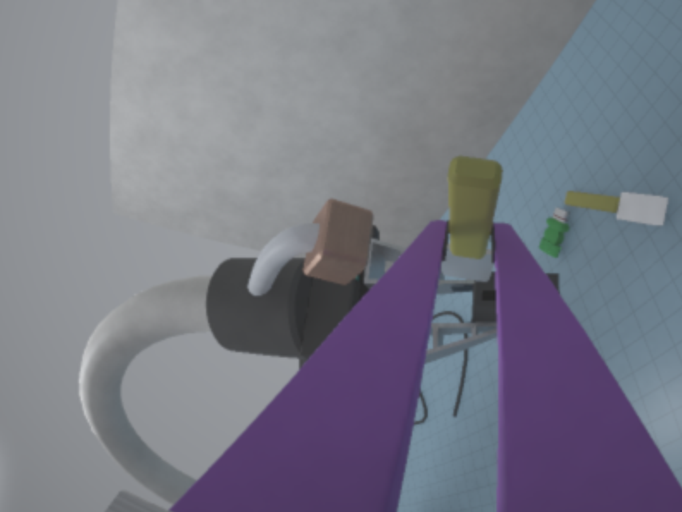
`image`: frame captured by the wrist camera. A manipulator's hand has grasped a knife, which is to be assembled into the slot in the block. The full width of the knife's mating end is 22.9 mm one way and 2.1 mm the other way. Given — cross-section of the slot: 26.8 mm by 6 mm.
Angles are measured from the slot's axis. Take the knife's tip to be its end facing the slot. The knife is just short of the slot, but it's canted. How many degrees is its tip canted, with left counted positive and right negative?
+2°

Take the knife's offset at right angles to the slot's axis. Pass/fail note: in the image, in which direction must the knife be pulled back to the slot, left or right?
Right

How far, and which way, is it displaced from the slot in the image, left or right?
23.0 mm left

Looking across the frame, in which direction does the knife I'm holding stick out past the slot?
To the left.

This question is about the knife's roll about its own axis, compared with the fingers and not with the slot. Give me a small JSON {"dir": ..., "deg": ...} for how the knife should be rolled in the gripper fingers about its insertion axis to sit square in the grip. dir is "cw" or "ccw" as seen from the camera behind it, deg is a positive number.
{"dir": "ccw", "deg": 6}

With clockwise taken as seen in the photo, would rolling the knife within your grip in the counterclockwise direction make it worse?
No

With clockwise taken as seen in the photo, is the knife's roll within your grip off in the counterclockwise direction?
No

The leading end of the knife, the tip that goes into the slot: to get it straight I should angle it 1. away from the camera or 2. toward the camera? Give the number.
2

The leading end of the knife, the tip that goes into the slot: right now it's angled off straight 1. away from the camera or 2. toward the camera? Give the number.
1

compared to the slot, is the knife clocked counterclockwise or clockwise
clockwise

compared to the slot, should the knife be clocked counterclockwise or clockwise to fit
counterclockwise

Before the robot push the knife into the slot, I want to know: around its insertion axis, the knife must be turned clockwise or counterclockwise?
Counterclockwise
